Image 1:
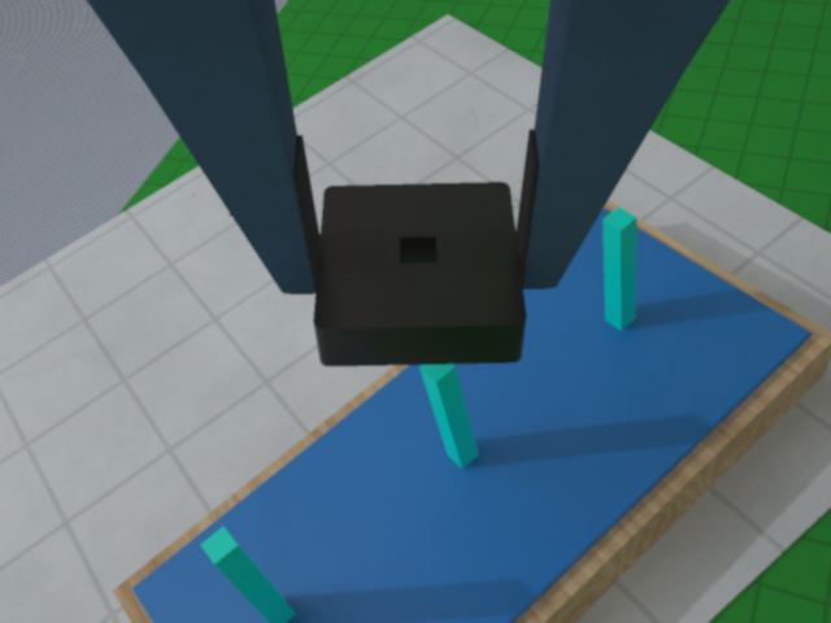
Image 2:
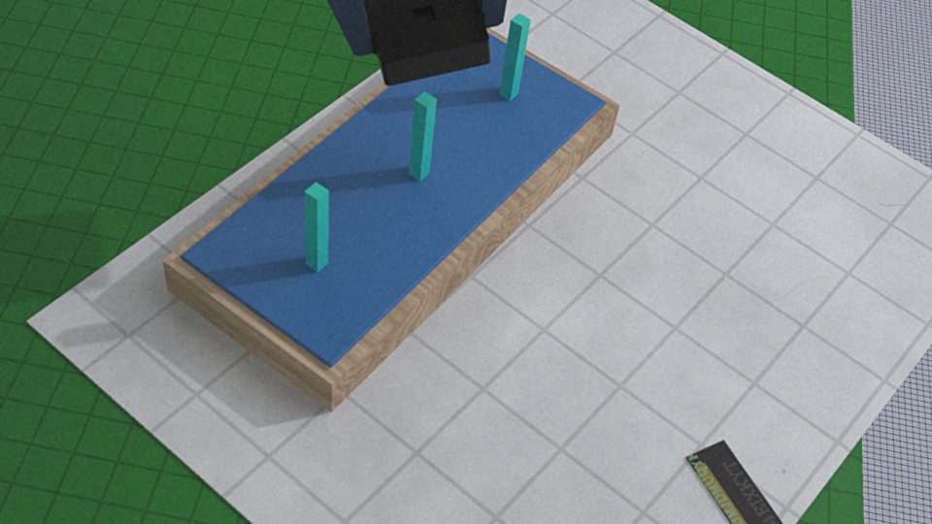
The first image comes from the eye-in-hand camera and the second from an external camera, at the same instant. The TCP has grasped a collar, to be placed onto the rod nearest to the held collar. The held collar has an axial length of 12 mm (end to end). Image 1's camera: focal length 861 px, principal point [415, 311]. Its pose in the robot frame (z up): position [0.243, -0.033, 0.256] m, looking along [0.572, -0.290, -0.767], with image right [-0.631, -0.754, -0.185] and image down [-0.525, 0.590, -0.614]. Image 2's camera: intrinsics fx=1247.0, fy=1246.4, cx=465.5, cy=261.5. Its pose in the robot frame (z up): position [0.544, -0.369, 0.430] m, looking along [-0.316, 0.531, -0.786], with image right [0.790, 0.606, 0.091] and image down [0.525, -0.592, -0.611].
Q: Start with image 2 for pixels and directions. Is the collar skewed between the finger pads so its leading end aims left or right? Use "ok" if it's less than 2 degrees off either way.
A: ok
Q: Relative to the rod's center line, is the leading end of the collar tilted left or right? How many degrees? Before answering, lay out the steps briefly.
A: Leading end at [427, 37]
10 mm back along its center line: [424, 17]
If it were straight, that would be at [429, 16]
The difference has a component of 4.3 px left
At about 2.8 px/mm, that's 4.3 / 2.8 = 1.5 mm
Its back end leans asin(1.5 / 10) = 9° that way, so its leading end points right
Answer: right, 9 degrees
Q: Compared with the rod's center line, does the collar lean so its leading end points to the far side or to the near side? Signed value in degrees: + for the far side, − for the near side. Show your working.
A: Leading end at [427, 37]
10 mm back along its center line: [424, 17]
If it were straight, that would be at [429, 16]
The difference has a component of 1.4 px to the near side
At about 1.87 px/mm, that's 1.4 / 1.87 = 0.7 mm
Its back end leans asin(0.7 / 10) = 4° that way, so its leading end points to the far side
Answer: 4
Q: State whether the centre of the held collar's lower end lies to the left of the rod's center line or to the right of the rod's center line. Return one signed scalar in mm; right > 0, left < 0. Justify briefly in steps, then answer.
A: Leading end at [427, 37], rod at [425, 99]
Gap along the axis ≈ 30.1 mm
Pushed straight on, it lands at [421, 96]
Its miss has a component of 4.1 px left
Scale that way ≈ 2.62 px/mm
Offset = 4.1 / 2.62 = 1.6 mm
Answer: -1.6
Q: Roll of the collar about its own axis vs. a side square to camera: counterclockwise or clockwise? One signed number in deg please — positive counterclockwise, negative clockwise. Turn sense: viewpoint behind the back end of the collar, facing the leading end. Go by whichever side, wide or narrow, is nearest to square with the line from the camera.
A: 7
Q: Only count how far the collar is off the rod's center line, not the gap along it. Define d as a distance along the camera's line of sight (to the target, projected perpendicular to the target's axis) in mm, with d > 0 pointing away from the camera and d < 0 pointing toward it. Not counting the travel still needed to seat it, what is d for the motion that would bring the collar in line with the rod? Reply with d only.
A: -1.2
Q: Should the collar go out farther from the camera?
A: No
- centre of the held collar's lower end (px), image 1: [419, 290]
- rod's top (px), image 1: [437, 367]
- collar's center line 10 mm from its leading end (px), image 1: [418, 256]
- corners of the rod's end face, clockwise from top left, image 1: [419, 367], [438, 352], [455, 366], [436, 382]
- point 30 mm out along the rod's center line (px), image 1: [413, 285]
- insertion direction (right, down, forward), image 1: [0.18, 0.61, 0.77]
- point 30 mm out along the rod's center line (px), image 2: [431, 40]
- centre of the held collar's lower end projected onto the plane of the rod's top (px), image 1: [442, 371]
